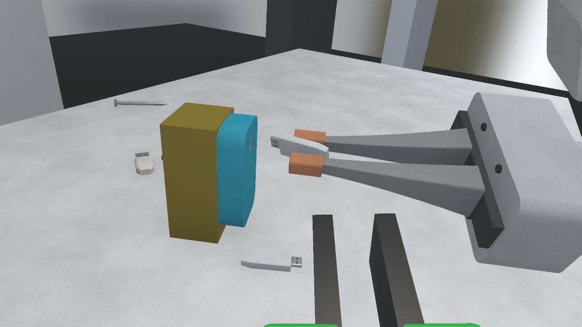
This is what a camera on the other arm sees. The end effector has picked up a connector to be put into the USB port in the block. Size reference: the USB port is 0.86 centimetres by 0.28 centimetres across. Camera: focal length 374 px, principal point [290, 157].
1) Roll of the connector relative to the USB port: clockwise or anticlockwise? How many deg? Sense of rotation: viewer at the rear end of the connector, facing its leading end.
Hard to tell from this view: probably between 13.0° clockwise and 23.0° anticlockwise. A closer look or another angle would help.
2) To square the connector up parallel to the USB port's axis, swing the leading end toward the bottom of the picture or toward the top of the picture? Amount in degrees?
down, 8.1°
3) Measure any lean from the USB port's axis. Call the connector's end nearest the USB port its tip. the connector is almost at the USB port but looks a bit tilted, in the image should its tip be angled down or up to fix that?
its tip should be angled down.
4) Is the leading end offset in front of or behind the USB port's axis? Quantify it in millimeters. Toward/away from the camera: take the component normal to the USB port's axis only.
Can't tell exactly from this view: somewhere between 9.0 mm in front and 7.0 mm behind. I'd look again from closer, or from another side.
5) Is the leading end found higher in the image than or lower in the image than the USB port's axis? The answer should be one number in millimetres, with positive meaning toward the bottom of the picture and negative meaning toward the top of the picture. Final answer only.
-2.6
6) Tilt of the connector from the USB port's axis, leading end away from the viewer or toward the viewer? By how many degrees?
away, 18.9°
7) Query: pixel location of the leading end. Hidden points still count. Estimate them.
[271, 141]
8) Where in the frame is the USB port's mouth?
[250, 142]
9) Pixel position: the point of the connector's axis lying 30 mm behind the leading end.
[314, 153]
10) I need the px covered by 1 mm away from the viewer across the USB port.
0.3
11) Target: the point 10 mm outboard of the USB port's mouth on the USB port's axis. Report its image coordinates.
[266, 144]
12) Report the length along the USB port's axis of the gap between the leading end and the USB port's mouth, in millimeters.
13.4 mm
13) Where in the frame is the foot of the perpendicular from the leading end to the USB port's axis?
[271, 145]
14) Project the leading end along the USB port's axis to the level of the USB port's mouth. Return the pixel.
[251, 138]
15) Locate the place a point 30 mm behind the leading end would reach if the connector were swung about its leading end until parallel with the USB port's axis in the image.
[318, 146]
